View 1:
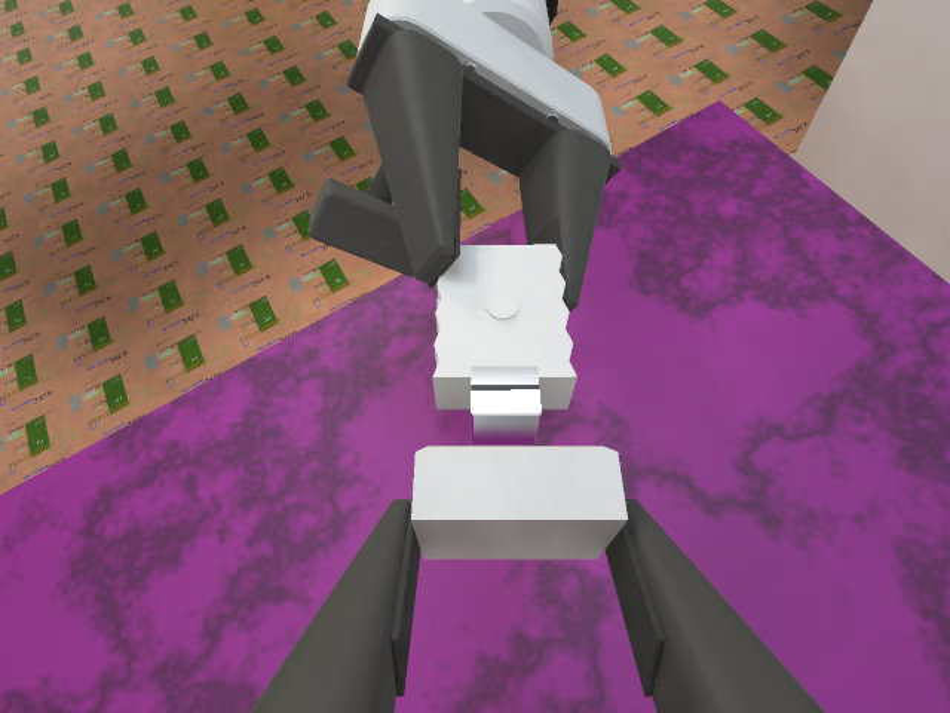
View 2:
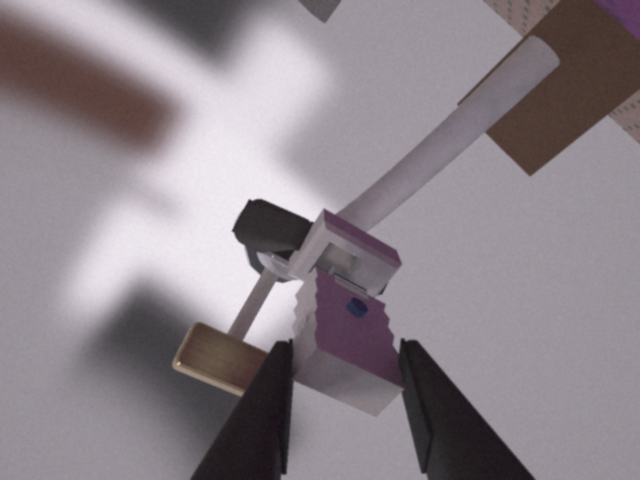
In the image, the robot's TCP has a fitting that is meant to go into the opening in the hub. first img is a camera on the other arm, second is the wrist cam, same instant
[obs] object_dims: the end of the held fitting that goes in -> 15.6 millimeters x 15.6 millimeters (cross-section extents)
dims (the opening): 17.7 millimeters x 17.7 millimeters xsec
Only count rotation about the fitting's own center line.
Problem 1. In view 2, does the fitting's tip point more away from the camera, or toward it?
Away

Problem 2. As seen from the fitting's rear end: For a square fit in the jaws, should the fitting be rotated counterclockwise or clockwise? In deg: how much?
Counterclockwise, 32°
